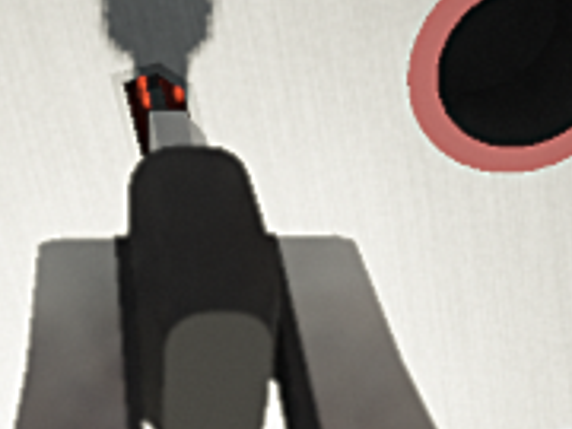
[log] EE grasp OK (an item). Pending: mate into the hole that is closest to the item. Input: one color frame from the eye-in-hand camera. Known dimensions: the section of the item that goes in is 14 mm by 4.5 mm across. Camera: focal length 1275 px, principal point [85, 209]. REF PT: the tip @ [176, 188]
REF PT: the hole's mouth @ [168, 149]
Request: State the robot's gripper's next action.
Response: Twist the item 14° anticlockwise, as seen from its rear end. Then push it straight in.

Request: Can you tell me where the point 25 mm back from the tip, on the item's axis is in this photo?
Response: [208, 353]

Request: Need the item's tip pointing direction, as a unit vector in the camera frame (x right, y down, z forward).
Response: [-0.02, -0.45, 0.89]

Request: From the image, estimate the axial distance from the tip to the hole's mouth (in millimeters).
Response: 7.8 mm

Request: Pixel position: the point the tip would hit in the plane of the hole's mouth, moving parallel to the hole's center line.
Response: [168, 149]

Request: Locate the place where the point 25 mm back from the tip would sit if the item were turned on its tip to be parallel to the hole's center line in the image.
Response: [208, 353]
